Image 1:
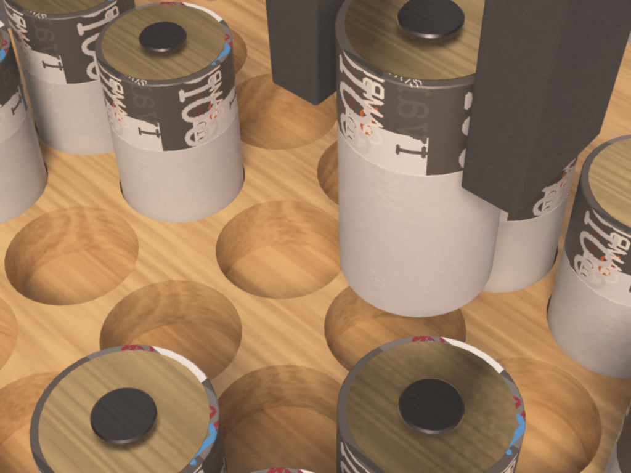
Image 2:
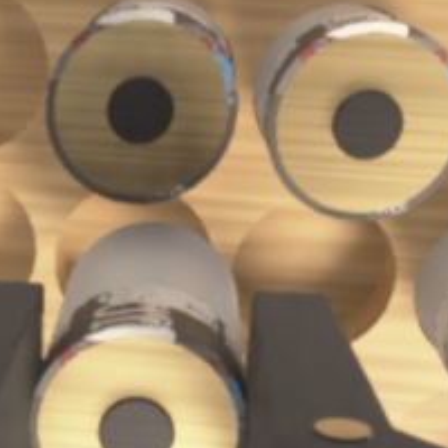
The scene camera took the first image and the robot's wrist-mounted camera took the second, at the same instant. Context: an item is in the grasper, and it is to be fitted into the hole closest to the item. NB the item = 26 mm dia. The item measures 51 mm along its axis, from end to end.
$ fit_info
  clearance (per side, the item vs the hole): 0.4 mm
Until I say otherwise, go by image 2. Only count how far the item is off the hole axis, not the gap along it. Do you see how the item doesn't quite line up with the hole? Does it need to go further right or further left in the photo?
It needs to go further left.
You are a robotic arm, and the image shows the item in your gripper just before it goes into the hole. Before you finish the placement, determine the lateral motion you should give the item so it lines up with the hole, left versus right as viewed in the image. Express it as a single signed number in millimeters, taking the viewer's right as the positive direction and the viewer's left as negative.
-3.8 mm
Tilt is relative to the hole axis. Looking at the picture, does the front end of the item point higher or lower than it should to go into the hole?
higher
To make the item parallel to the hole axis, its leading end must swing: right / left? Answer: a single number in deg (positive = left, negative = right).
0
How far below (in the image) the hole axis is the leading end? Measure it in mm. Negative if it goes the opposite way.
0.8
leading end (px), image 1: [415, 257]
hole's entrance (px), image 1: [395, 327]
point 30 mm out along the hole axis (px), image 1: [402, 218]
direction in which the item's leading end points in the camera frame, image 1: [0.03, 0.65, 0.76]
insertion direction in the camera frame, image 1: [0.01, 0.67, 0.74]
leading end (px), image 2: [150, 304]
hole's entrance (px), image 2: [132, 262]
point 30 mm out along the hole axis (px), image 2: [123, 310]
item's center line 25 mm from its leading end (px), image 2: [144, 360]
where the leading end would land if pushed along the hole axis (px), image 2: [155, 268]
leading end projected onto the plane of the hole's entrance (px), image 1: [408, 340]
